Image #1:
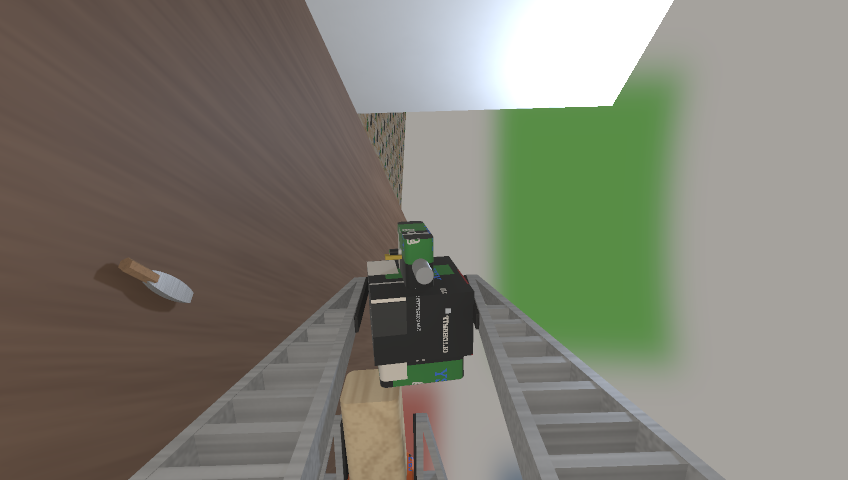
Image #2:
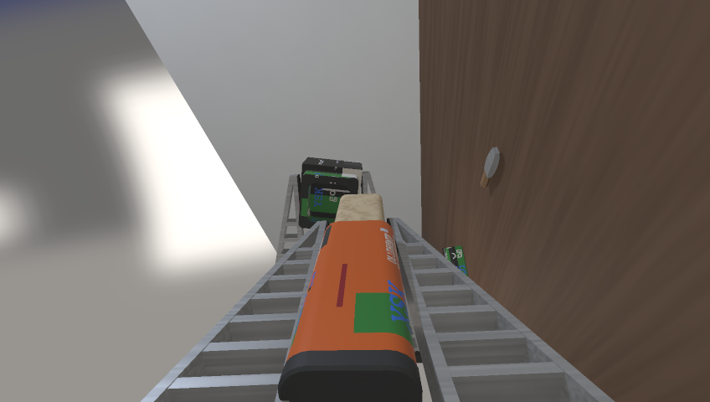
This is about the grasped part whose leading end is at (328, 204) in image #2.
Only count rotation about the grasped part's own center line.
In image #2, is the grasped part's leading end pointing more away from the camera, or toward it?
Toward

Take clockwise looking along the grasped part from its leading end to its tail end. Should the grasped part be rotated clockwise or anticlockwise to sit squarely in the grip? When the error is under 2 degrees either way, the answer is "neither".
Anticlockwise

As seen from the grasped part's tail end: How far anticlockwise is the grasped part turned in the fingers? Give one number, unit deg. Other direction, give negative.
8

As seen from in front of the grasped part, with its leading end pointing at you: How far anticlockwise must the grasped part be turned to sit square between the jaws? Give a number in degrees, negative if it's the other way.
8

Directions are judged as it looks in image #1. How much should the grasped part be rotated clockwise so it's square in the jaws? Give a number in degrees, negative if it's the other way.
8
